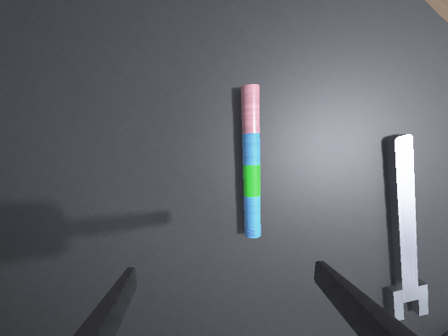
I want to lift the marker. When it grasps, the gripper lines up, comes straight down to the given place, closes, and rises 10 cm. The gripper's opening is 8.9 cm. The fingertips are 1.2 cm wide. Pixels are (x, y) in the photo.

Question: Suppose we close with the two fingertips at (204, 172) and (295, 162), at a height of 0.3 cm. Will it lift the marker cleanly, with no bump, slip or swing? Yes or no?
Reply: Yes
